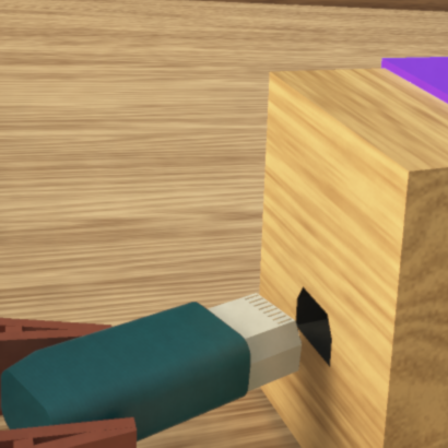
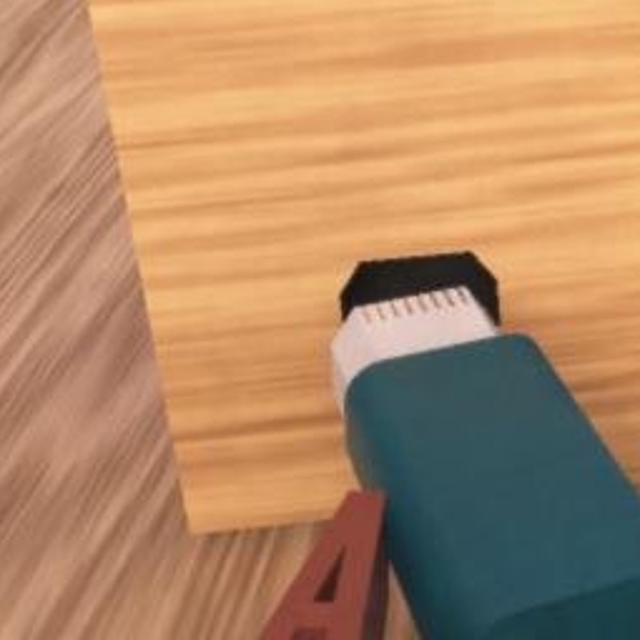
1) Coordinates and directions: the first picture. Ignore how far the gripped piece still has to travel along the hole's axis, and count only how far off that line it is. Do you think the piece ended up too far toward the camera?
No
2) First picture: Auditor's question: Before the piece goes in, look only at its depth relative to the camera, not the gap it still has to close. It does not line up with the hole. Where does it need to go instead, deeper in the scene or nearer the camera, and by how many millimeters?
Nearer the camera, 1.0 mm
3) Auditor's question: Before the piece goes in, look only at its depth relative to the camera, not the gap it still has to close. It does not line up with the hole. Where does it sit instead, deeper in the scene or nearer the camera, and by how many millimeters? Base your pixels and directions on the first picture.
Deeper in the scene, 1.0 mm
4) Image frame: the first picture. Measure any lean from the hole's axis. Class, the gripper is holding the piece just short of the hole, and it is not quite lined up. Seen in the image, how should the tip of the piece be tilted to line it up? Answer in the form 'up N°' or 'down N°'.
down 8.0°
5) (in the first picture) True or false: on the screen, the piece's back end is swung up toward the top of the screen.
False
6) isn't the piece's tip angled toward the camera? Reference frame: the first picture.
no
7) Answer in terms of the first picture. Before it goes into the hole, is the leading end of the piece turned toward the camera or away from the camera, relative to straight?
away
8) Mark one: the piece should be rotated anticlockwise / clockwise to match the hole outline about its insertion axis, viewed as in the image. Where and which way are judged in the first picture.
anticlockwise
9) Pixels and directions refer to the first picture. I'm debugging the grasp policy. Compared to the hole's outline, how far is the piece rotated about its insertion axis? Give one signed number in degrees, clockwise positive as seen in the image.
3.9°
